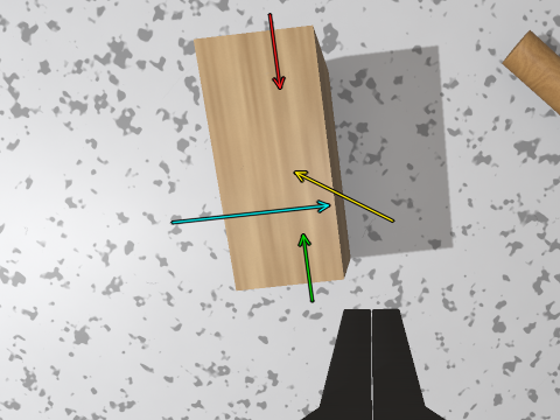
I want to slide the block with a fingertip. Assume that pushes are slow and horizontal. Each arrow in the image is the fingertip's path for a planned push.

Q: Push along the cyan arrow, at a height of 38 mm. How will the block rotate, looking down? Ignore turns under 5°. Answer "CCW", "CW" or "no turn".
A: CCW
